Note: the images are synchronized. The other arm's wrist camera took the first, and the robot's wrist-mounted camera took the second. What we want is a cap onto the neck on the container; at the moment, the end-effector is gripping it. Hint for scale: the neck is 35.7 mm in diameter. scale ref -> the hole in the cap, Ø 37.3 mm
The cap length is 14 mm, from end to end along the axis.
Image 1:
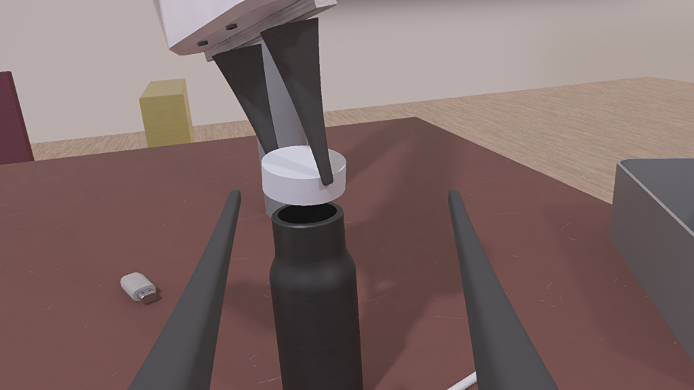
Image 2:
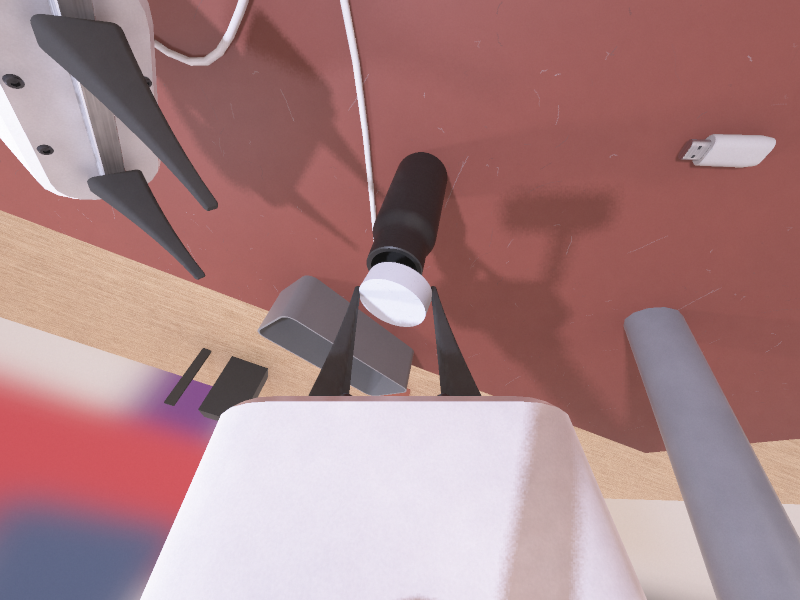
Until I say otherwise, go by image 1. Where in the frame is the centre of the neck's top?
[307, 212]
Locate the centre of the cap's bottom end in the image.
[304, 186]
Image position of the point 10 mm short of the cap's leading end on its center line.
[304, 168]
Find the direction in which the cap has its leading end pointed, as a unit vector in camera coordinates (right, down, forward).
[-0.03, 0.89, 0.45]
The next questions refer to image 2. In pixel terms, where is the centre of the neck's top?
[393, 269]
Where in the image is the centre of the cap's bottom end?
[399, 287]
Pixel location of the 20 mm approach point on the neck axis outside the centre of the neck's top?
[386, 293]
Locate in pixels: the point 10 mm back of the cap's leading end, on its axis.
[393, 299]
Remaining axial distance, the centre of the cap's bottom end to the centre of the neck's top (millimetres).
11 mm
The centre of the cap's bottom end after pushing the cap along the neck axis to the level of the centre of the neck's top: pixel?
[403, 274]
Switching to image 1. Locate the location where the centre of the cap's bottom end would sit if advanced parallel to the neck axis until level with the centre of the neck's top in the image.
[306, 207]
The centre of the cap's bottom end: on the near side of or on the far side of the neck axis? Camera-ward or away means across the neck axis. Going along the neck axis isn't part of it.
Far side
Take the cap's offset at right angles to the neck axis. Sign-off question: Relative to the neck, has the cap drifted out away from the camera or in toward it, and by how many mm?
Out away from the camera, 7 mm
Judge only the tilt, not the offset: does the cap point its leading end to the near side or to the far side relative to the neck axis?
Far side
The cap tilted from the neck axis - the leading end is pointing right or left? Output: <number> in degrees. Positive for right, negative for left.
-4
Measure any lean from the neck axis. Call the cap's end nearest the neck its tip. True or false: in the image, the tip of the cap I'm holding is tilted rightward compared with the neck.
False
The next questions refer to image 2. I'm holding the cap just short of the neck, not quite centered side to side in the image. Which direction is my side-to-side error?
Rightward.
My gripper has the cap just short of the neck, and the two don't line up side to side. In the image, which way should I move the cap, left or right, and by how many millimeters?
Left, 6 mm
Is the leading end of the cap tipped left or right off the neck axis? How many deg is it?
9° right
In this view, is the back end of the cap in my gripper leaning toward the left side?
Yes
